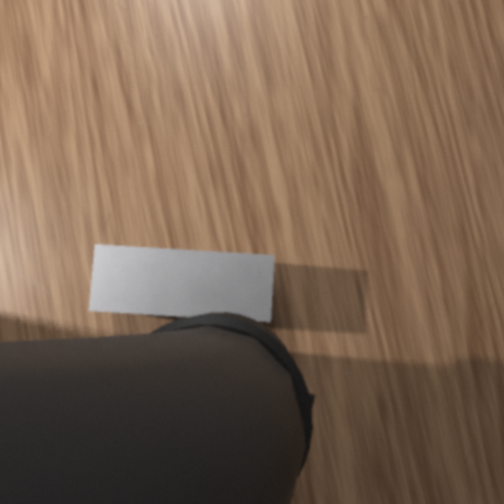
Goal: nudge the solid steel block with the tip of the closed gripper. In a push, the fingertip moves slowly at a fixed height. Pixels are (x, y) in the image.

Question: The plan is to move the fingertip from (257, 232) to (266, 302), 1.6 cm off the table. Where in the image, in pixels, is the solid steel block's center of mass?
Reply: (188, 284)

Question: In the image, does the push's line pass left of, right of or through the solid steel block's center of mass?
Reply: Right of it

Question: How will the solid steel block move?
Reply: It slides, and turns clockwise by about 30° (seen from above).
